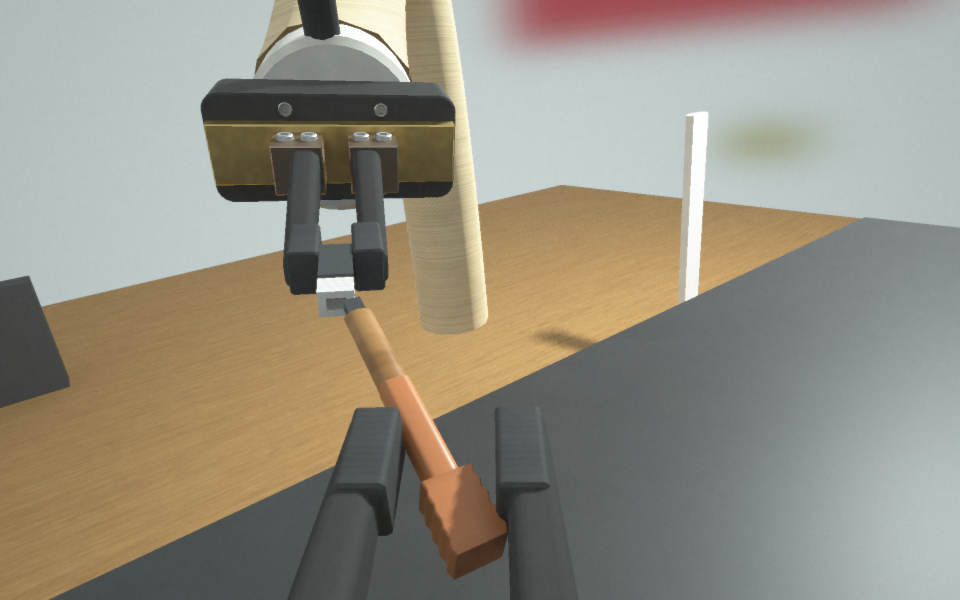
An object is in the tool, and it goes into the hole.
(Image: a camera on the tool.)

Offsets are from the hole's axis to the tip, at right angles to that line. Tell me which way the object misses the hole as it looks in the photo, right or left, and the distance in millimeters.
Right, 3.1 millimeters
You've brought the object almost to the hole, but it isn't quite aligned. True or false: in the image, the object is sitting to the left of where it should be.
False
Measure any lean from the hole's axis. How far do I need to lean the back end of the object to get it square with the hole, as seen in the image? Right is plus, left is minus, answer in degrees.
-16°
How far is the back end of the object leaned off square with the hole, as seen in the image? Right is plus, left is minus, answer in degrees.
16°
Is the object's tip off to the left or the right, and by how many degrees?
The left, 16°
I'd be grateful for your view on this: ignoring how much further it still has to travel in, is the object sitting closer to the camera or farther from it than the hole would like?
closer
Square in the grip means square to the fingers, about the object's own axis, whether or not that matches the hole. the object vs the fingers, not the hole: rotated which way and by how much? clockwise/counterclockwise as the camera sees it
clockwise, 8°
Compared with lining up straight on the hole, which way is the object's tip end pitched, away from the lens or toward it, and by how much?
Toward the lens, 6°
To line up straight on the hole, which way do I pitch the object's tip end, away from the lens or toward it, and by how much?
Away from the lens, 6°
